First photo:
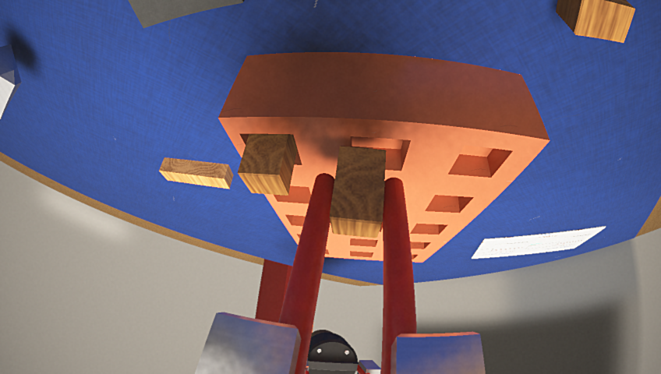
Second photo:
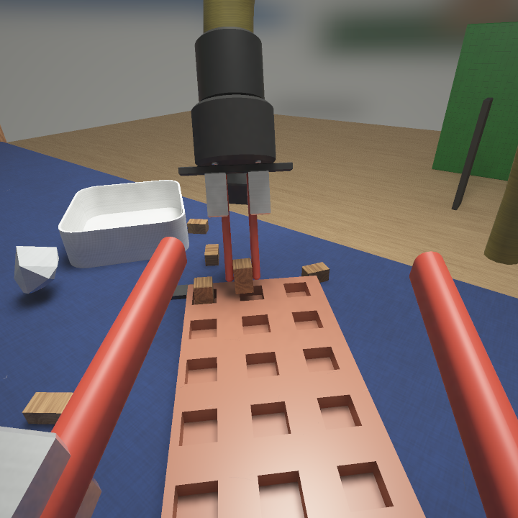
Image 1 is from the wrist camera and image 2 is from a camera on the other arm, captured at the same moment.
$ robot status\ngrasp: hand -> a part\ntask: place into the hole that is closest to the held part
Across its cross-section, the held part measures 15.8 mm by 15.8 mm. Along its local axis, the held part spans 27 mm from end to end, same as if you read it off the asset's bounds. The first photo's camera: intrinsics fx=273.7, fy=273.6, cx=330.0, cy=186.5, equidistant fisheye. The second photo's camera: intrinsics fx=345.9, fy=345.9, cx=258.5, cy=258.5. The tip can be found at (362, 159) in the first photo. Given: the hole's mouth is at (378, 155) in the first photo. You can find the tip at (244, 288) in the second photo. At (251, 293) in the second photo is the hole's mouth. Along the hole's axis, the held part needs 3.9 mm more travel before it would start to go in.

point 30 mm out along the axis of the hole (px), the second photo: (250, 264)
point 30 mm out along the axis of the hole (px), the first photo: (376, 231)
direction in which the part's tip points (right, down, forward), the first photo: [0.14, -0.89, 0.44]
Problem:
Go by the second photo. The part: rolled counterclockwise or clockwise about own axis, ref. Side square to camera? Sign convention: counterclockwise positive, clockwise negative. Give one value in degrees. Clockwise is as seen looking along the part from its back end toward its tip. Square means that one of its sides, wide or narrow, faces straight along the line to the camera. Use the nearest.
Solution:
1
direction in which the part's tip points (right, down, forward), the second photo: [0.05, 0.85, 0.52]
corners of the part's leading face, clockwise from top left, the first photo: (341, 145), (384, 149), (380, 171), (342, 167)
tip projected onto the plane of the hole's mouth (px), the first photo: (362, 150)
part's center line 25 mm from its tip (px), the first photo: (355, 224)
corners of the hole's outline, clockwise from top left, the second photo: (238, 287), (261, 285), (264, 299), (240, 301)
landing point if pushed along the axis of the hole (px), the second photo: (244, 291)
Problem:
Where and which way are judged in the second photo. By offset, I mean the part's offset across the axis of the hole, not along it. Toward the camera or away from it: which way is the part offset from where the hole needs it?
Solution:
Away
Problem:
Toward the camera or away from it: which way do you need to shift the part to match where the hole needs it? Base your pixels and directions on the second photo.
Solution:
Toward
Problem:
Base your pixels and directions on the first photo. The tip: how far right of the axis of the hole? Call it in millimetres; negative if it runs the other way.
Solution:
-5.9
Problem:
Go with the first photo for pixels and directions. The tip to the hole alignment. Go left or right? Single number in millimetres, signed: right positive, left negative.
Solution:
5.9
